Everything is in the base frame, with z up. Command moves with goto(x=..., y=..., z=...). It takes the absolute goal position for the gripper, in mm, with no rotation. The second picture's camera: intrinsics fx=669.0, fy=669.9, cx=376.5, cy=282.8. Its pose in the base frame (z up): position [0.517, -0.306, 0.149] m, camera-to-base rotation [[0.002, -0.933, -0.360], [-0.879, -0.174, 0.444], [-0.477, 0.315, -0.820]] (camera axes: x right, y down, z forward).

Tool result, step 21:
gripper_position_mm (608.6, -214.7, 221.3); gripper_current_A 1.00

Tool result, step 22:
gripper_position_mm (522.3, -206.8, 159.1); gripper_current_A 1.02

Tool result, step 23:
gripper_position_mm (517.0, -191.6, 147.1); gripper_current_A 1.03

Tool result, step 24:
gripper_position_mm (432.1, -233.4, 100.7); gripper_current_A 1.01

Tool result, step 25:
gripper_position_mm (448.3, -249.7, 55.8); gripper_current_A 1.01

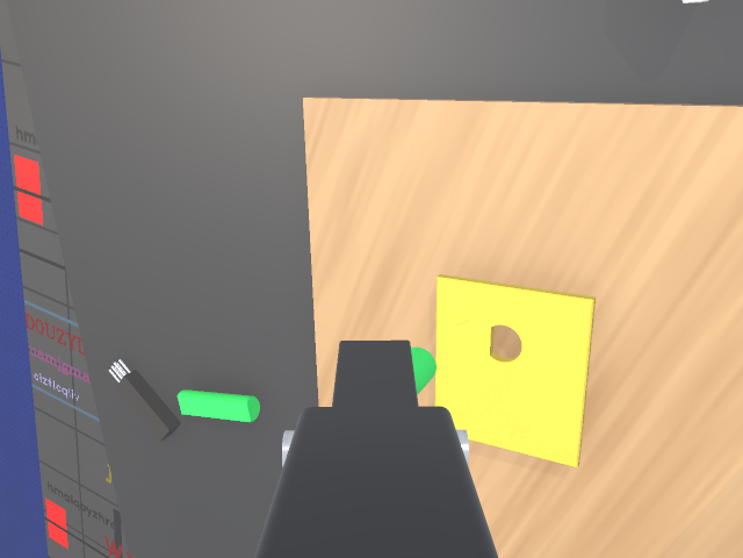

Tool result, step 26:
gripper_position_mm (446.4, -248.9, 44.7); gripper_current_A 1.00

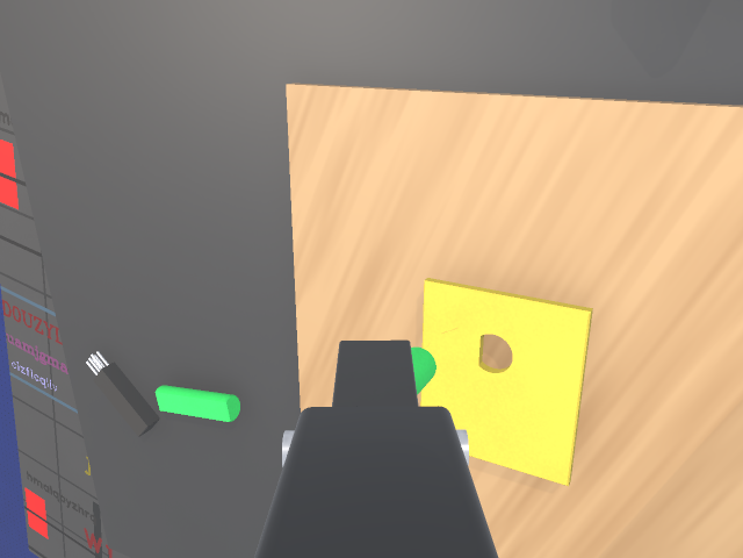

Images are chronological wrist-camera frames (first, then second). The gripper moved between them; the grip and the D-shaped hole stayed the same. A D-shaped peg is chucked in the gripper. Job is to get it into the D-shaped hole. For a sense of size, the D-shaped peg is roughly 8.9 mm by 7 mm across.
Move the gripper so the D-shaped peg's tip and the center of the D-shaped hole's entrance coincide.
goto(x=447.3, y=-262.6, z=33.0)
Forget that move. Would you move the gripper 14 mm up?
goto(x=446.4, y=-248.9, z=58.7)
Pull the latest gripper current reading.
1.00 A
